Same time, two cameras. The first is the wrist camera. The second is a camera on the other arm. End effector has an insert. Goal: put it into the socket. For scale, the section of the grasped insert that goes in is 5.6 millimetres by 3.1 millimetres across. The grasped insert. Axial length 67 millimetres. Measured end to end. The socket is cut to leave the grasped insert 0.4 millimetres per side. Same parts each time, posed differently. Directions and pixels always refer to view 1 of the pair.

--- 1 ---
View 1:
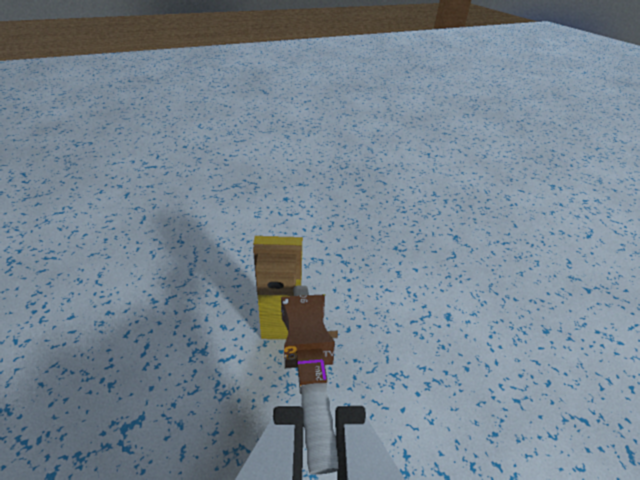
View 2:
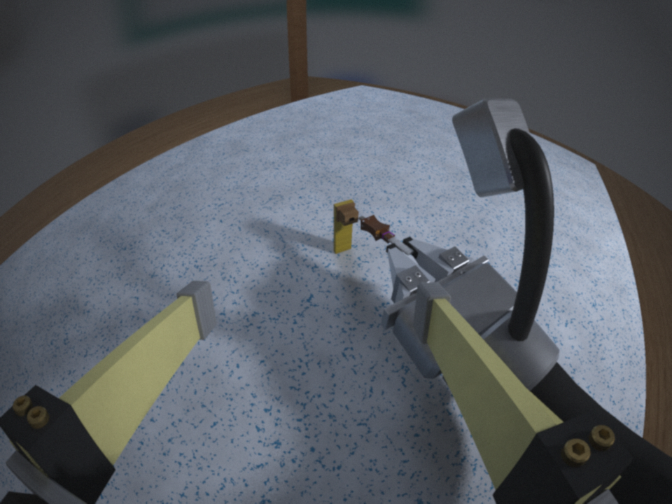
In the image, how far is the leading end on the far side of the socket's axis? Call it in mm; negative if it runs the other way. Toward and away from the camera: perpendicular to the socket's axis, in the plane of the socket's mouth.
+0.3
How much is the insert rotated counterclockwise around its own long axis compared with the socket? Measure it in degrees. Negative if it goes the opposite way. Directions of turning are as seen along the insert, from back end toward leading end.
+1

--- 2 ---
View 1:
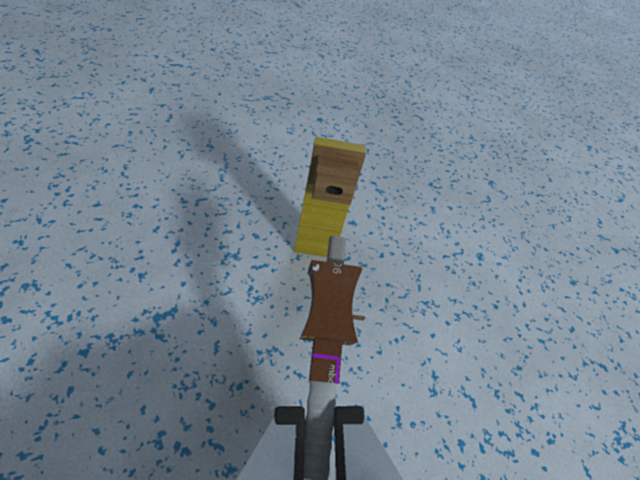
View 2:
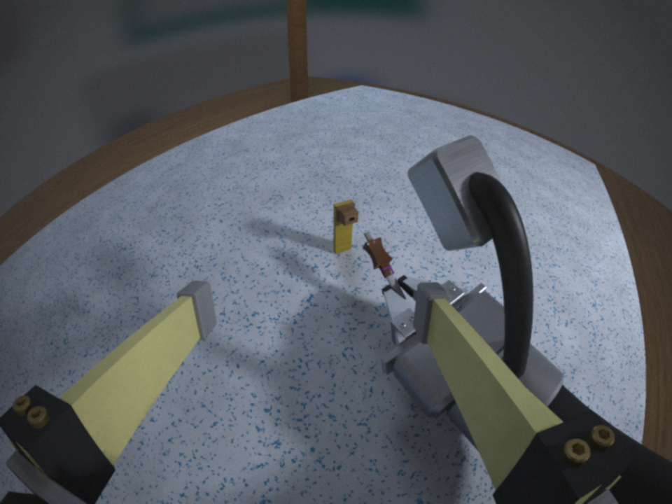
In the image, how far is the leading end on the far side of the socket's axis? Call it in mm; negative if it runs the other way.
-0.2
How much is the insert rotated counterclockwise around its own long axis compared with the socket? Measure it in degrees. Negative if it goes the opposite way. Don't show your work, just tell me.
0

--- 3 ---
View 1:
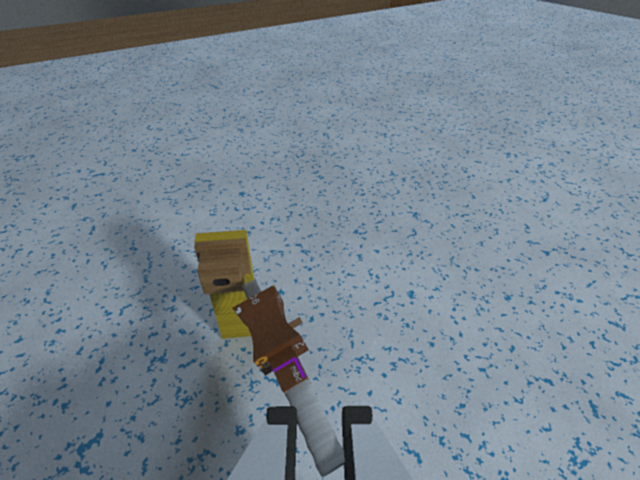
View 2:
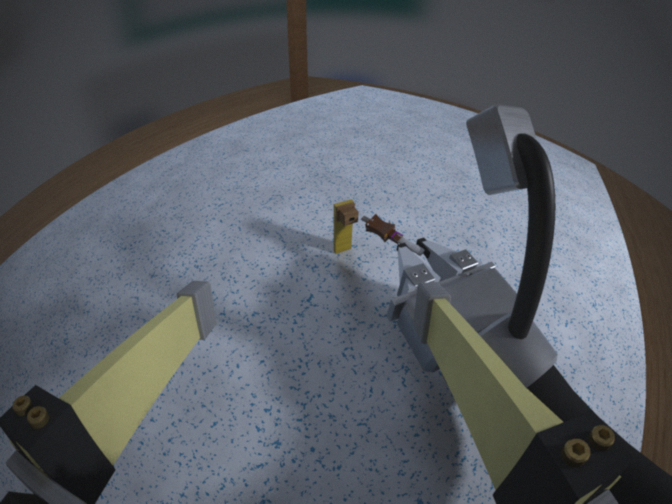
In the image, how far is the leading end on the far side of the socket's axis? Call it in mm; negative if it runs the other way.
-2.2
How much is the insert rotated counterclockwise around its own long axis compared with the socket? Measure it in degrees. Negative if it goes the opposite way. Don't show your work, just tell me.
+15

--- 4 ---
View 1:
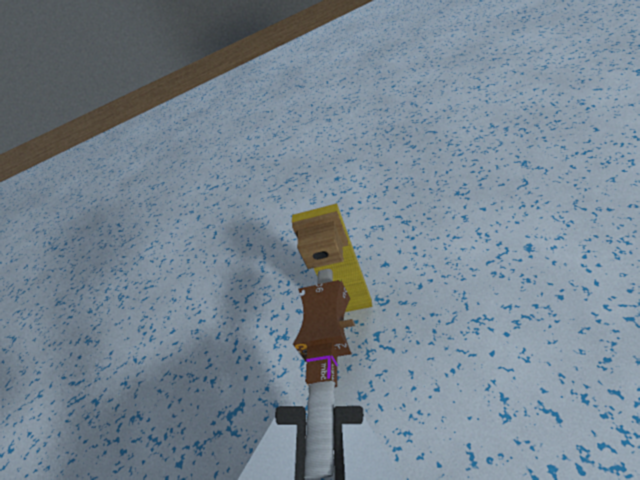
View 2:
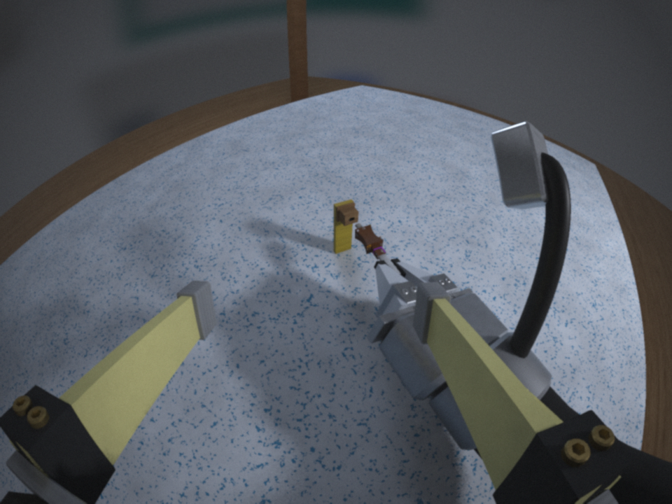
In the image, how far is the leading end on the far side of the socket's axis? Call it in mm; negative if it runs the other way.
+0.4
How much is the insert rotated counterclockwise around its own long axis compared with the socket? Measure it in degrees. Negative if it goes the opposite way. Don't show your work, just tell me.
+2

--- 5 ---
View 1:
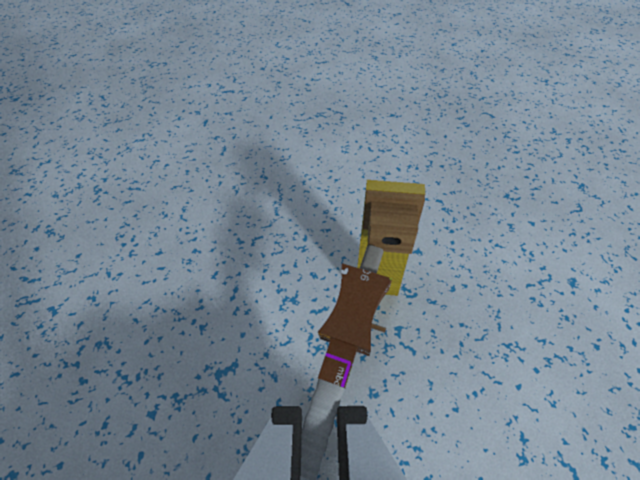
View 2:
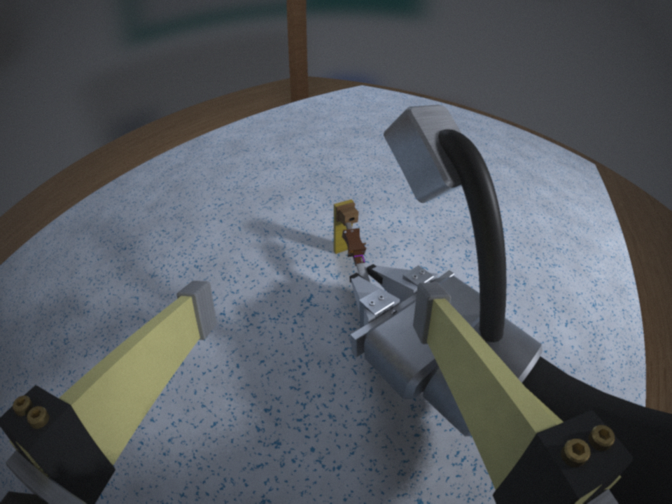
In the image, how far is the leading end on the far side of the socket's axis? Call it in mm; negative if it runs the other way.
+1.5
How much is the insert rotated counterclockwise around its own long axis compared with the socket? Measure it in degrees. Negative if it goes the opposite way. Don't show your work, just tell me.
0

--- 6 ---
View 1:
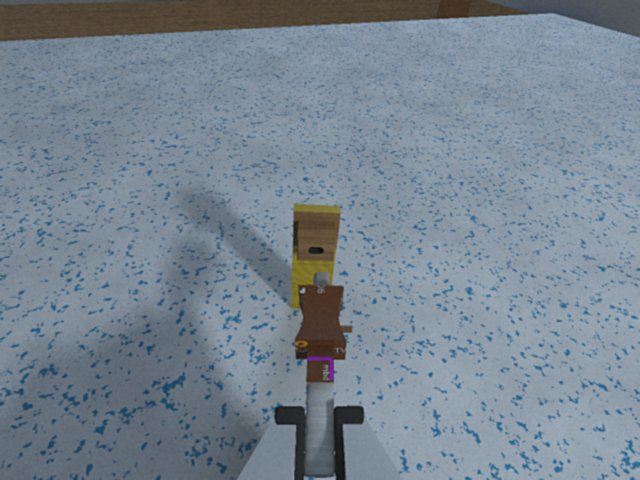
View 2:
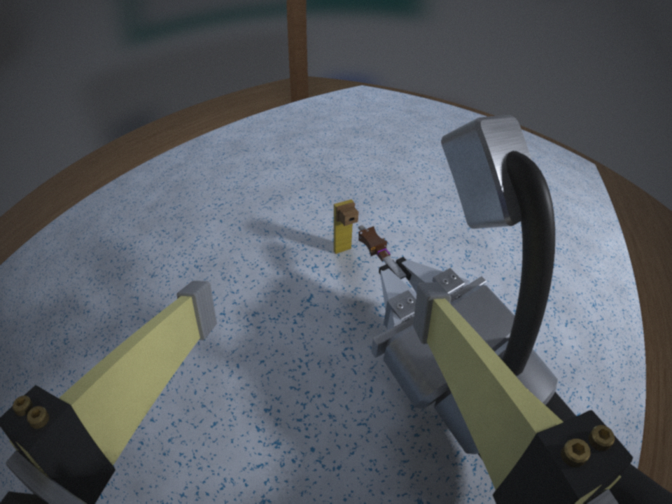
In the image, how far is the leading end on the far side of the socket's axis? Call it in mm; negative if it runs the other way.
+0.3
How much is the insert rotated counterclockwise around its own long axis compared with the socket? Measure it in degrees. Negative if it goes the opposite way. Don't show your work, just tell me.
+4
